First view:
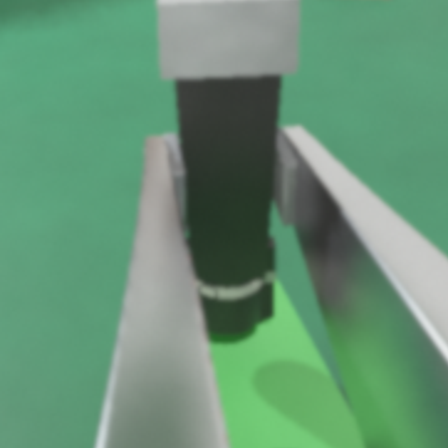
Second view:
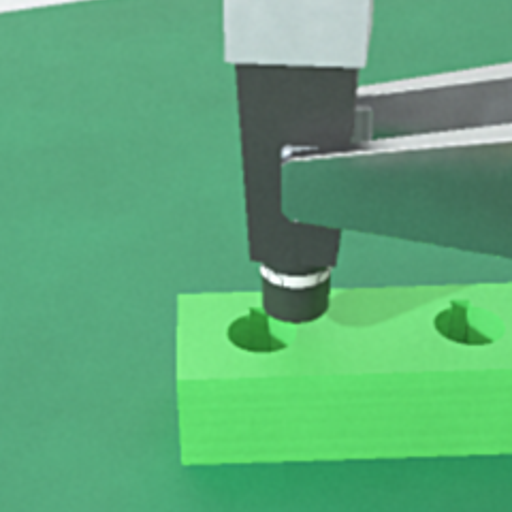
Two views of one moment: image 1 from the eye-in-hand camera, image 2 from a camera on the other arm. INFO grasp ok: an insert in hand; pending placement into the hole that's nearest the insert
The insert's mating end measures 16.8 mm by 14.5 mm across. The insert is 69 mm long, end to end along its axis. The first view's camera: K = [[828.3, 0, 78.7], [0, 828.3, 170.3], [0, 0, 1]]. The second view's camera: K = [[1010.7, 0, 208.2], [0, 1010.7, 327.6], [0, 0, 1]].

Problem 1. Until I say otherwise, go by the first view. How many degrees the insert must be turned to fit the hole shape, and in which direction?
12° counterclockwise
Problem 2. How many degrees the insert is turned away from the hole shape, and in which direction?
12° clockwise
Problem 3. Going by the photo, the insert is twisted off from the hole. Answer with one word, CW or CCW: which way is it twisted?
CW
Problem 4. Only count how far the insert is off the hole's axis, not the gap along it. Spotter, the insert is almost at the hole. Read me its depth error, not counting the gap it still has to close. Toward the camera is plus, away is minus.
+7.1 mm
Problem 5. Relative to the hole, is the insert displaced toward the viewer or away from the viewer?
Toward the viewer
